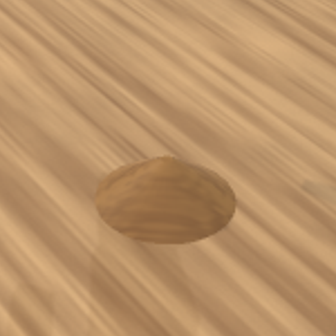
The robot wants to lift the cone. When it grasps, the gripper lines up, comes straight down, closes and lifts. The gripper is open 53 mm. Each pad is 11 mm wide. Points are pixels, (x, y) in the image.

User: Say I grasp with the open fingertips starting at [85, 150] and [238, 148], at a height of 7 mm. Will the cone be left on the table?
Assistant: Yes.
